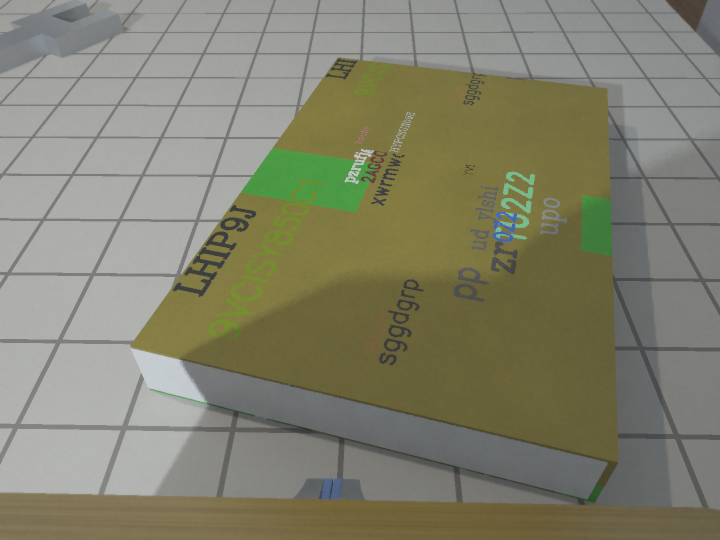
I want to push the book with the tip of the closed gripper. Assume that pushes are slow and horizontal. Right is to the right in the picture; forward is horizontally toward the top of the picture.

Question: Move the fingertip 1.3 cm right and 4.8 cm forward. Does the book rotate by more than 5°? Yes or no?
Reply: No

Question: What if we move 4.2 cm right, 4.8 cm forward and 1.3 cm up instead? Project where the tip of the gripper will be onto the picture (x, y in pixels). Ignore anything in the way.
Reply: (480, 313)
